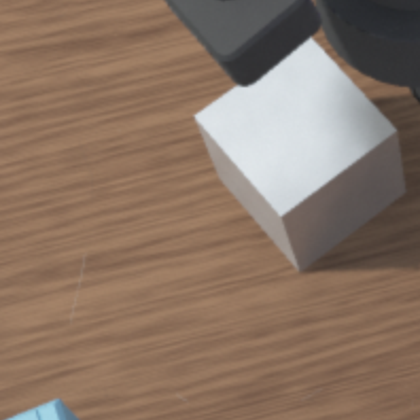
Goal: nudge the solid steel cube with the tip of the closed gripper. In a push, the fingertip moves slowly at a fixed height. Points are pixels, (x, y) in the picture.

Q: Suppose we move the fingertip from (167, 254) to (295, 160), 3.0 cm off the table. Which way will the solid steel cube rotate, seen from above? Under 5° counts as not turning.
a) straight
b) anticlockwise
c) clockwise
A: a
